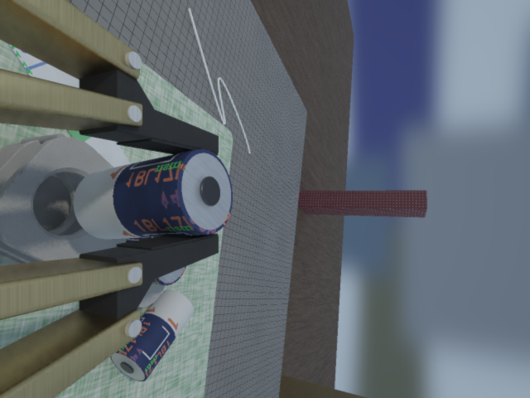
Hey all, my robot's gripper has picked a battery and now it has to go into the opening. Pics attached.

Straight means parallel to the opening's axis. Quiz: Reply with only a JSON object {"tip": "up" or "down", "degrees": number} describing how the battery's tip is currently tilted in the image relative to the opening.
{"tip": "down", "degrees": 6}

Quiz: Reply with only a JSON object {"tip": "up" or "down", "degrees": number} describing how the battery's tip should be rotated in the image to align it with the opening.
{"tip": "up", "degrees": 6}

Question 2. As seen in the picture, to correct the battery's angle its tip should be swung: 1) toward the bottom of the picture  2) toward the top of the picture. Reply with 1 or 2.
2

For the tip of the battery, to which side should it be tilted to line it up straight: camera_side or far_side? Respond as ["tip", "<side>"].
["tip", "camera_side"]

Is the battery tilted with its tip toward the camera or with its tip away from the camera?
It's tilted 4° with its tip away from the camera.
